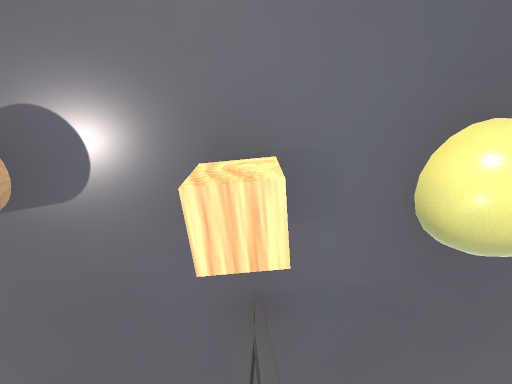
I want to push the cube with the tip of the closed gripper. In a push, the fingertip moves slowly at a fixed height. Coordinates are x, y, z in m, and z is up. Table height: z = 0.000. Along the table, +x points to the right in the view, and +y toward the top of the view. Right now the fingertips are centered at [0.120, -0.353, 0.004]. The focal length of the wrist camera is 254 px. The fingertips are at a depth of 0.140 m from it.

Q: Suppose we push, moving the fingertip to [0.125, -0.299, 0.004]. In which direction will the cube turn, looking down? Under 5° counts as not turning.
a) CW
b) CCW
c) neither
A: b
